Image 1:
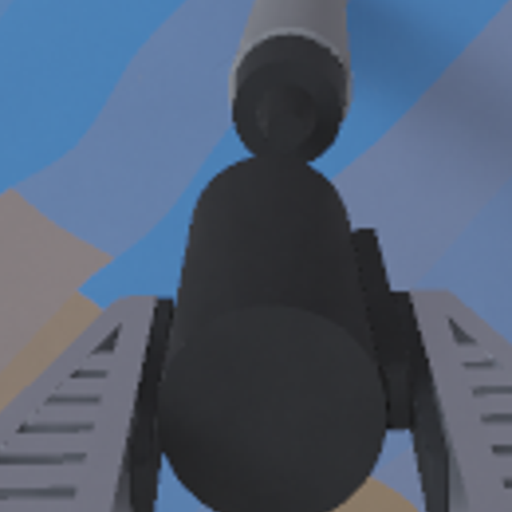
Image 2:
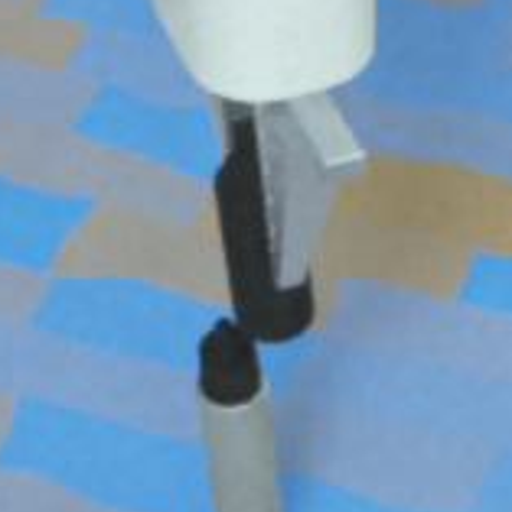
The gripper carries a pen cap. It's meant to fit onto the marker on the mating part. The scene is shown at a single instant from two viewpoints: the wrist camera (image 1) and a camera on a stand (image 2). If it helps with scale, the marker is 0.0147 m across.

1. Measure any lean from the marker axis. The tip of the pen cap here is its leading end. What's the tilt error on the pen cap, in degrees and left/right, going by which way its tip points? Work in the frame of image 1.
3° left

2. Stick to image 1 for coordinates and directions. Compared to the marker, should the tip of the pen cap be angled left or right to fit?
Right.

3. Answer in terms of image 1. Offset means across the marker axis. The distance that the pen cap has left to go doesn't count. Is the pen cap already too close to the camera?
No

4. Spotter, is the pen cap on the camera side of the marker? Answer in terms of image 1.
No
